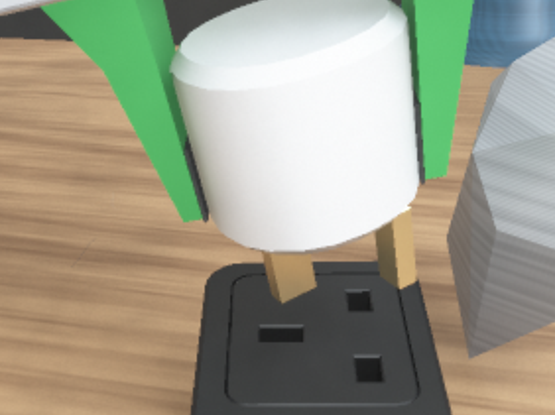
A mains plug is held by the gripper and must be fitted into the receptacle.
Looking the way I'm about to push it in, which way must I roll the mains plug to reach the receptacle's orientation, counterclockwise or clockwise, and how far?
Clockwise, 29°.
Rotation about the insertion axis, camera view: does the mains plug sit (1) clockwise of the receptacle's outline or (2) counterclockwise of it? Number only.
2
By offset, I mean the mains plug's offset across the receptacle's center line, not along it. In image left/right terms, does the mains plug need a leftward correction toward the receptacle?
Yes
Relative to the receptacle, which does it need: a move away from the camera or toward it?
toward
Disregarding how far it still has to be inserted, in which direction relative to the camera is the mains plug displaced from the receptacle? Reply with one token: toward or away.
away
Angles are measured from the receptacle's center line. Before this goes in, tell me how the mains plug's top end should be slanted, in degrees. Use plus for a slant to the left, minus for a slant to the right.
-10°
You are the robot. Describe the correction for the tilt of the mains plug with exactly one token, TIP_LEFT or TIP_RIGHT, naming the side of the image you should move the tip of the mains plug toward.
TIP_LEFT
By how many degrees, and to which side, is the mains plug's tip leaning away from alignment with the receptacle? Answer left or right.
10 degrees, right
